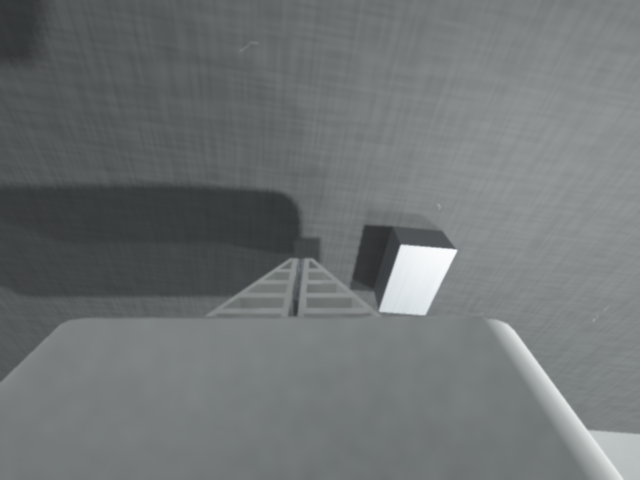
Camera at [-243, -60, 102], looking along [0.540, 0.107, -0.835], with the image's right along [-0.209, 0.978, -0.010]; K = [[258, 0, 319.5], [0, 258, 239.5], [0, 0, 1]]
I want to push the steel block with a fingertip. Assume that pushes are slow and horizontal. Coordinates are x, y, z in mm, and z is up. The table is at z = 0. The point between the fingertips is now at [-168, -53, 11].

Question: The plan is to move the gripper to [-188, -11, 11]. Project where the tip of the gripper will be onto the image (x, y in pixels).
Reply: [407, 250]

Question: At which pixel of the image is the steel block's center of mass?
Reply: [409, 272]

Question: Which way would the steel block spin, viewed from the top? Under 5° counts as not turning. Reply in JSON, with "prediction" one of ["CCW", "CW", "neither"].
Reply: {"prediction": "CW"}
